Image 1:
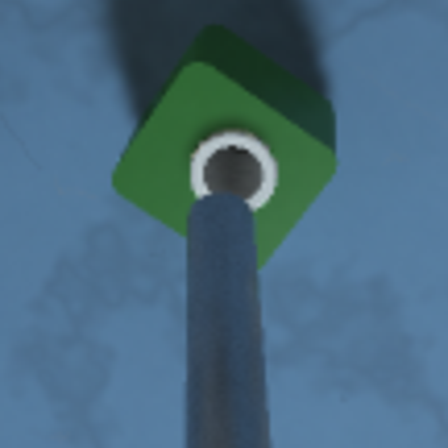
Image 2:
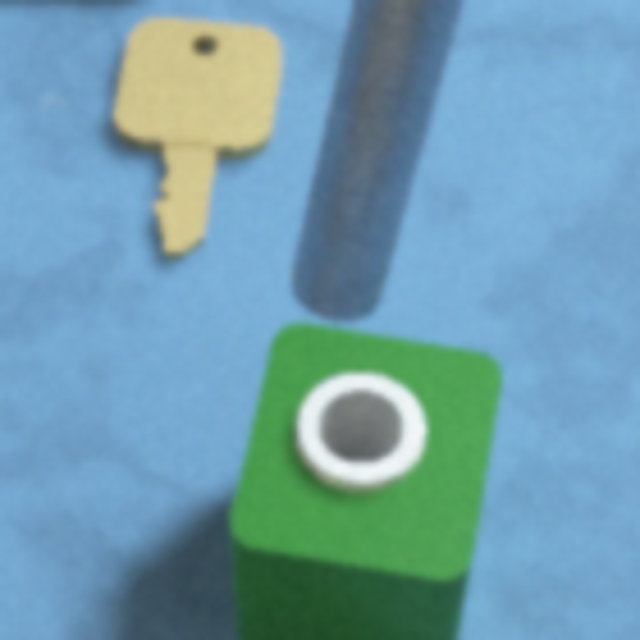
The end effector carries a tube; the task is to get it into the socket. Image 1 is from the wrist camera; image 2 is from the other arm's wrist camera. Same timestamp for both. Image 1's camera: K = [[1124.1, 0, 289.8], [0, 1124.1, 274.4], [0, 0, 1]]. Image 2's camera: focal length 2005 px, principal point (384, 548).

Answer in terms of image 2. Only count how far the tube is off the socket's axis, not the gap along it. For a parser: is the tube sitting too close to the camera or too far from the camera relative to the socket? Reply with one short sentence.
It is too close to the camera.

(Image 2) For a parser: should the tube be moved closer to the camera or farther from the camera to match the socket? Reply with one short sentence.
It should be moved farther from the camera.

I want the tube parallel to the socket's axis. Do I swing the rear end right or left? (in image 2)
Left

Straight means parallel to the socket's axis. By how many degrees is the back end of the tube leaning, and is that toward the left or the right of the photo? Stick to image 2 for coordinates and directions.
9°, toward the right.

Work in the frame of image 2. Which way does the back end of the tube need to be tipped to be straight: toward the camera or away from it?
The back end needs to be tipped toward the camera.

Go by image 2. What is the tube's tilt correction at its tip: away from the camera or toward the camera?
The tip needs 11° away from the camera.
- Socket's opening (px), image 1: (233, 174)
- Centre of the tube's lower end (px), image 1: (220, 220)
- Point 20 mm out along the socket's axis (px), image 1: (224, 217)
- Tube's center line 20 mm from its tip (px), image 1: (223, 304)
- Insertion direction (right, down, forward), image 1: [0.03, -0.41, 0.91]
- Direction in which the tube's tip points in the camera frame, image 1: [-0.07, -0.60, 0.80]
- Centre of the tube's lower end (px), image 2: (336, 287)
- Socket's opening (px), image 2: (360, 426)
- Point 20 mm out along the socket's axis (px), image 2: (366, 334)
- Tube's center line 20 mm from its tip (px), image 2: (372, 144)
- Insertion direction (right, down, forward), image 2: [-0.04, 0.46, 0.89]
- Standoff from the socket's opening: 3.06 cm
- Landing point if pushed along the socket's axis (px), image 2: (331, 434)
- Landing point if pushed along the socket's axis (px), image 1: (235, 154)

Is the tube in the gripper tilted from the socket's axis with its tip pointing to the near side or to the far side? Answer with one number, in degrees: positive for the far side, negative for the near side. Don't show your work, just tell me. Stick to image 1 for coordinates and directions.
-11

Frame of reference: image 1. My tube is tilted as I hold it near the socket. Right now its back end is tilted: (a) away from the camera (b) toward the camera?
a
